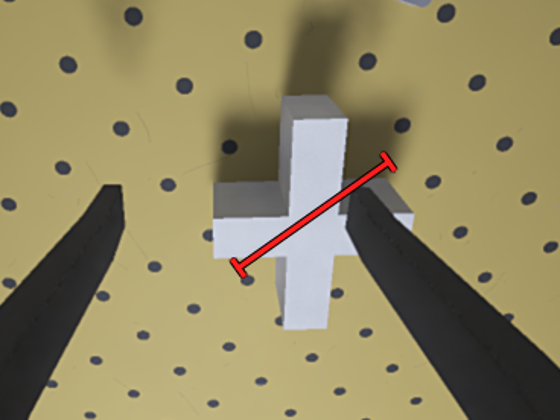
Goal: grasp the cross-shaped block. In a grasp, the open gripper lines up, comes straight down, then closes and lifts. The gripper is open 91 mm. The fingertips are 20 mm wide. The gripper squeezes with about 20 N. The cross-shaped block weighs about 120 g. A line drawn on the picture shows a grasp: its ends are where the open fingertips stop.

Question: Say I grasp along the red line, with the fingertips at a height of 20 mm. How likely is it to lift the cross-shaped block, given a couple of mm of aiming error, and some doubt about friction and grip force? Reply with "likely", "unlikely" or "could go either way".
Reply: likely
